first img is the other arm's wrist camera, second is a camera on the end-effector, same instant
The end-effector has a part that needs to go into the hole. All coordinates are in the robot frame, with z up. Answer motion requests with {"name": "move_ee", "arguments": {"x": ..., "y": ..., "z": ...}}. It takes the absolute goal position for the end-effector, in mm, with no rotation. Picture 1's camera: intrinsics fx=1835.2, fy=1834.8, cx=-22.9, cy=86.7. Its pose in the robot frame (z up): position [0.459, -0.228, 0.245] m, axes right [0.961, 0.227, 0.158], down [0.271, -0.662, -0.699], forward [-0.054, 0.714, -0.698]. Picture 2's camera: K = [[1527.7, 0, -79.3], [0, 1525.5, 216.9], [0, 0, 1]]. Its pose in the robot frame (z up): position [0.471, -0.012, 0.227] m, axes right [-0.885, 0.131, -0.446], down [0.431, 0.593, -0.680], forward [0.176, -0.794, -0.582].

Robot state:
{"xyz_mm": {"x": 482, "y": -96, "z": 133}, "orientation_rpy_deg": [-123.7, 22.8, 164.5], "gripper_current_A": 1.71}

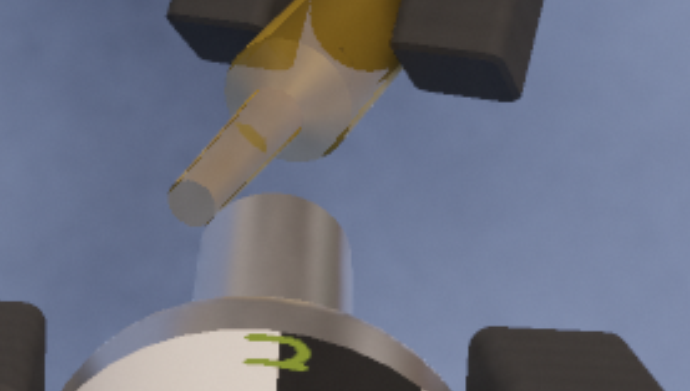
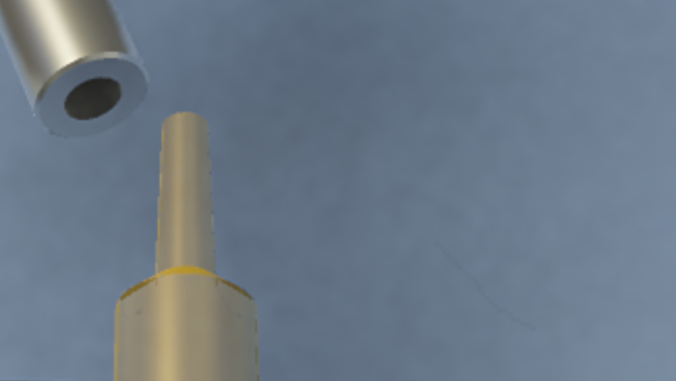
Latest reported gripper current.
1.71 A
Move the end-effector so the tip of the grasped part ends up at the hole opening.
{"name": "move_ee", "arguments": {"x": 489, "y": -102, "z": 136}}
